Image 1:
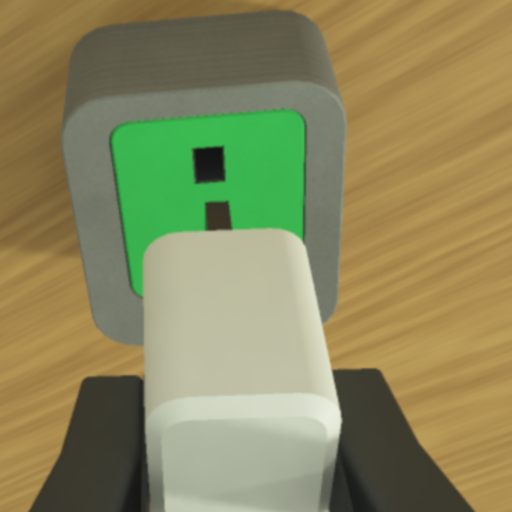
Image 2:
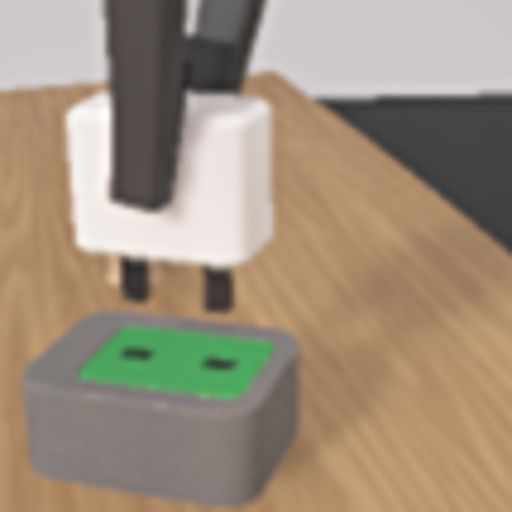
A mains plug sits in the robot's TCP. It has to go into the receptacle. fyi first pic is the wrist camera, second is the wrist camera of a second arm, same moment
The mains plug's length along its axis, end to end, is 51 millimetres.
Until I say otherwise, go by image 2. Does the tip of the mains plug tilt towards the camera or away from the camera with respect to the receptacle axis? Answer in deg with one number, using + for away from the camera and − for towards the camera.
1
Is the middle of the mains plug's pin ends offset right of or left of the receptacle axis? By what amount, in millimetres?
0.3 mm right
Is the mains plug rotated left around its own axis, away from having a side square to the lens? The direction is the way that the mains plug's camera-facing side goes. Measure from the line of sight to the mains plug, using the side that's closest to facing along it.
yes
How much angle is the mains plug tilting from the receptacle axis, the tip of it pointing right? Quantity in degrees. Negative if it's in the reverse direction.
0
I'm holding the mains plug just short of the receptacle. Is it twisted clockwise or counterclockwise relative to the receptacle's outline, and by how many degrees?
Clockwise, 3 degrees.
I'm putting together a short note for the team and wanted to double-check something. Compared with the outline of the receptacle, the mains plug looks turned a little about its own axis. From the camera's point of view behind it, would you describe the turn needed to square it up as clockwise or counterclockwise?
Counterclockwise
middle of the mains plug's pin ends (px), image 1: [216, 262]
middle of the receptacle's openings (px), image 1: [212, 212]
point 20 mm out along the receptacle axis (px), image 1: [218, 284]
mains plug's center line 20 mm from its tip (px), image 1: [224, 345]
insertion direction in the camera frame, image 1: [0.01, -0.65, 0.76]
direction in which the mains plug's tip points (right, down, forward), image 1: [-0.01, -0.65, 0.76]
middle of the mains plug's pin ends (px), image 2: [176, 305]
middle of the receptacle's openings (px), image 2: [177, 358]
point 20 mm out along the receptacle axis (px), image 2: [174, 285]
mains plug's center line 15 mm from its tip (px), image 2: [174, 248]
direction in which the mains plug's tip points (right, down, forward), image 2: [0.06, 0.88, 0.47]
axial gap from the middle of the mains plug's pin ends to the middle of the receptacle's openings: 14.6 mm
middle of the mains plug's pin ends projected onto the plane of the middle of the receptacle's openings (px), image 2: [178, 358]
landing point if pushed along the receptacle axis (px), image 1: [211, 211]
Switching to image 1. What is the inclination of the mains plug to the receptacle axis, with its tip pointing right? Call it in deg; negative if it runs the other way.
-1
